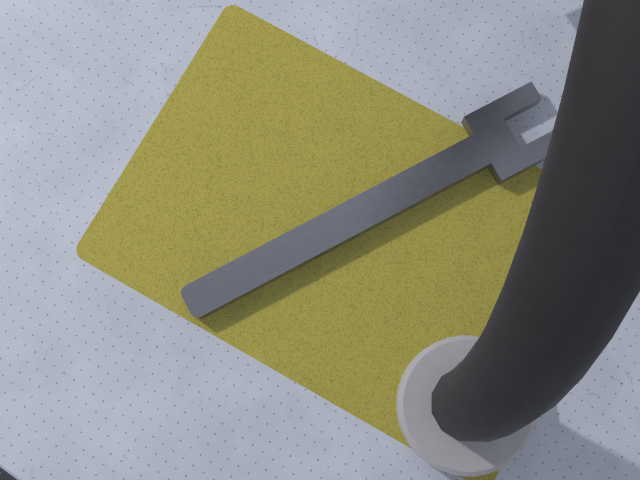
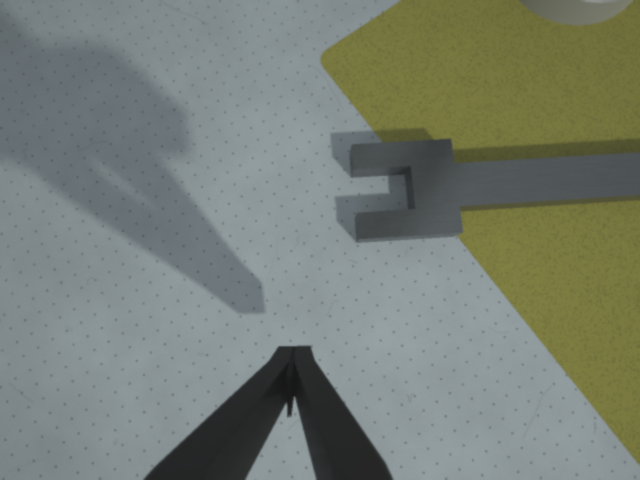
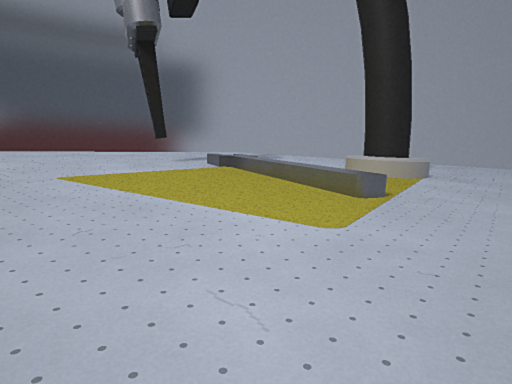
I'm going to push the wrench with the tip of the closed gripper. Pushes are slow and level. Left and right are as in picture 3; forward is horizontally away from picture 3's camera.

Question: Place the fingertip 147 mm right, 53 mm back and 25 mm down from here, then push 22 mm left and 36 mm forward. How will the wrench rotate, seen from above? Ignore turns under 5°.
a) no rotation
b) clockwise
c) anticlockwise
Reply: a
